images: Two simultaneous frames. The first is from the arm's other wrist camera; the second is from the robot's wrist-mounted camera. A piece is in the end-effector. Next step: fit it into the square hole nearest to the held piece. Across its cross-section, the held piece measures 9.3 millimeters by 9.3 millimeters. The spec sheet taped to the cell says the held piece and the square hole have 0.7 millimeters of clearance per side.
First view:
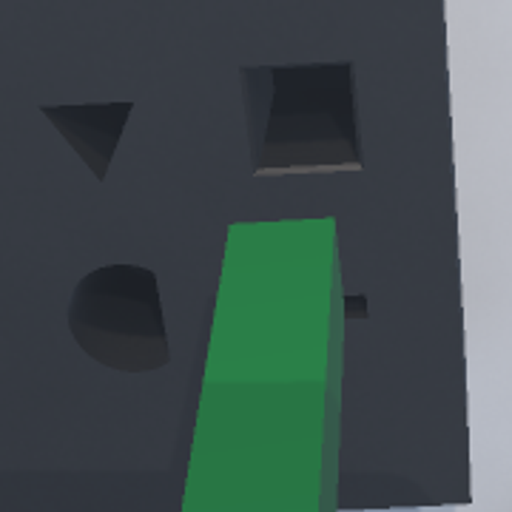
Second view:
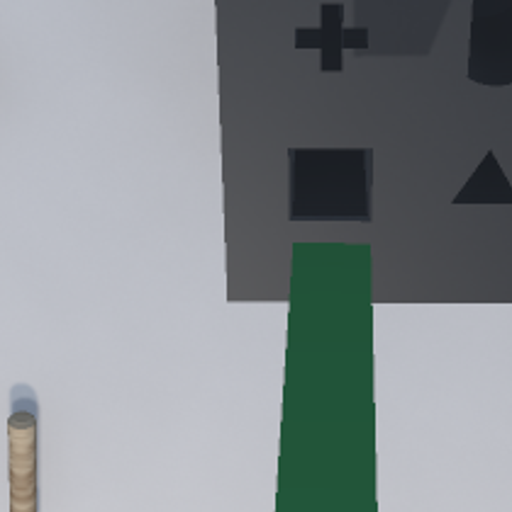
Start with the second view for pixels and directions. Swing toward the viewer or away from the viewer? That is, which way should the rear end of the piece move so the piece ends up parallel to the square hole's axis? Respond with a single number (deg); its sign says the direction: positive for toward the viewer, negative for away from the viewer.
-1

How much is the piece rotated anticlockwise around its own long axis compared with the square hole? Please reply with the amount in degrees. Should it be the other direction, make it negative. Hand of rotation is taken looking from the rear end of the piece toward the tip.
0

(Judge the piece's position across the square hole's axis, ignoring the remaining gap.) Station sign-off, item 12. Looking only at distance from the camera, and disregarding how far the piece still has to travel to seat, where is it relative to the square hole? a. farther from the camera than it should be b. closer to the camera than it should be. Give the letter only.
b

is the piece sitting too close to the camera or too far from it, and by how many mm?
too close to the camera, 3 mm
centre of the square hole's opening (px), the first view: [302, 119]
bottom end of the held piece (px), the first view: [288, 268]
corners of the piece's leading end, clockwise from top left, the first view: [229, 224], [334, 217], [344, 310], [243, 316]
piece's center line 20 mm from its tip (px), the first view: [276, 383]
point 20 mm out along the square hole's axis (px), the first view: [289, 199]
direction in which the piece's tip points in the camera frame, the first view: [-0.05, -0.60, 0.80]
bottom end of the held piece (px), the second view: [331, 276]
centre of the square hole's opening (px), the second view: [330, 185]
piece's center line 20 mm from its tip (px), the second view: [329, 371]
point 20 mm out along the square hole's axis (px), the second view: [331, 261]
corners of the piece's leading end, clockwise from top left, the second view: [293, 242], [370, 243], [369, 308], [293, 307]
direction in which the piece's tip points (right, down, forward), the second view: [0.02, -0.55, 0.83]
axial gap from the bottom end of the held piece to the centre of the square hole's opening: 28 mm
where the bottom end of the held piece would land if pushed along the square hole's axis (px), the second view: [330, 166]
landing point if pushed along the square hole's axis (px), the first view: [306, 147]

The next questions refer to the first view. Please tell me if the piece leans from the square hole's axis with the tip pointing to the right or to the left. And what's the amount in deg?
1° left
